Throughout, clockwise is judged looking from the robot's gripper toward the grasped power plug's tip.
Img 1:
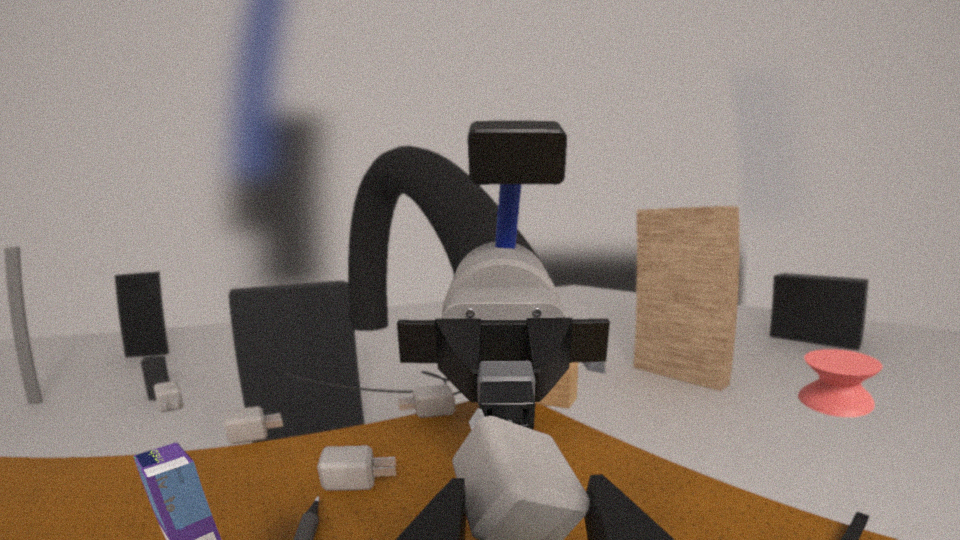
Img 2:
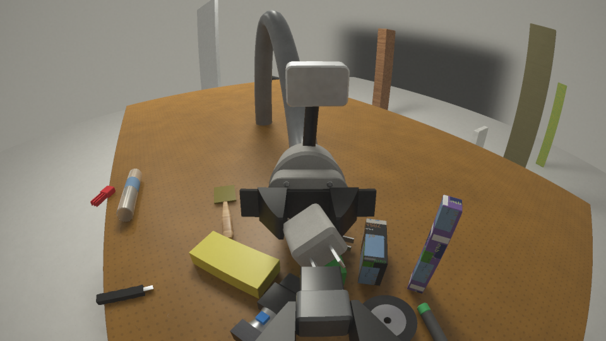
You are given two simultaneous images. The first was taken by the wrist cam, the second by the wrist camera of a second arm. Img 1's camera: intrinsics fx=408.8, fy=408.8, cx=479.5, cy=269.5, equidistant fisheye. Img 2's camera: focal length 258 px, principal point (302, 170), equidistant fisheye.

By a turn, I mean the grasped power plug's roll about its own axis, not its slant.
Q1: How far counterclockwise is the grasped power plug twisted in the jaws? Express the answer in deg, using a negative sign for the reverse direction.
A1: -32
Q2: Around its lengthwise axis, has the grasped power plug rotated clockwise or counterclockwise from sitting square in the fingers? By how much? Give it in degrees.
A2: 32° clockwise
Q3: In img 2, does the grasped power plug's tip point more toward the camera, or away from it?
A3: toward
